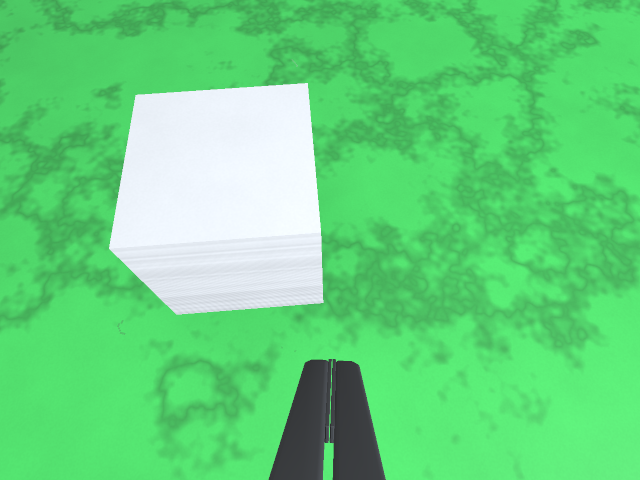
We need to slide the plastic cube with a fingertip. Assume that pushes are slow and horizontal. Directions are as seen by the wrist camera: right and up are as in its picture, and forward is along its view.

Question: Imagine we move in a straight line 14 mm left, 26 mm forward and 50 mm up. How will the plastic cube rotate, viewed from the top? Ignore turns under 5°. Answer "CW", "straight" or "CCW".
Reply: CCW
